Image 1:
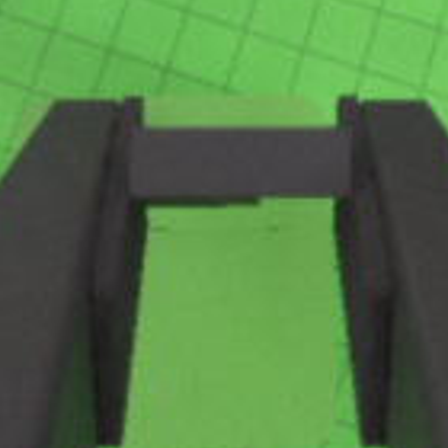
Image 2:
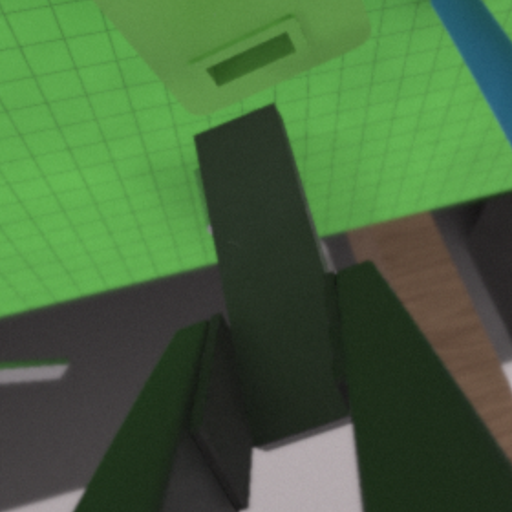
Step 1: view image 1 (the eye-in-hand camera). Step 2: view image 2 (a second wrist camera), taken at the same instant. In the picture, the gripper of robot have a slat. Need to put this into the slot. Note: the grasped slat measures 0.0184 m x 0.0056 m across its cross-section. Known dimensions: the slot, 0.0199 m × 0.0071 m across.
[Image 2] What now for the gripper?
Move the slat 7.1 mm right and 1.6 mm closer to the camera. Then slide it straight in.

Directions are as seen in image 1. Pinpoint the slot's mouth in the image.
(194, 182)

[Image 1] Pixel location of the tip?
(239, 177)

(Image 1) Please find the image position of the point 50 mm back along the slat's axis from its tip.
(240, 166)

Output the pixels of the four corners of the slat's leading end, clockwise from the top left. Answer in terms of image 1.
(173, 155), (306, 155), (307, 198), (172, 199)

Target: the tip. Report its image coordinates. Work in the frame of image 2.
(237, 125)

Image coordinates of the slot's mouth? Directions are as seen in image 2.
(251, 60)

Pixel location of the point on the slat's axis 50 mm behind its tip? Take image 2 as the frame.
(295, 357)

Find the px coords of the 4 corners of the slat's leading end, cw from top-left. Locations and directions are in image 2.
(192, 134), (273, 101), (282, 116), (204, 148)

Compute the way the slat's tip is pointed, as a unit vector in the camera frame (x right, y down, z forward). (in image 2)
[-0.24, -0.78, 0.57]

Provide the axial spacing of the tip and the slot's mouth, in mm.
15.2 mm

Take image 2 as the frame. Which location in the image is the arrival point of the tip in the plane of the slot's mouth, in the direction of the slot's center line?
(222, 74)

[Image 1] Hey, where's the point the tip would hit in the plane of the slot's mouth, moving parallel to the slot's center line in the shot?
(242, 180)
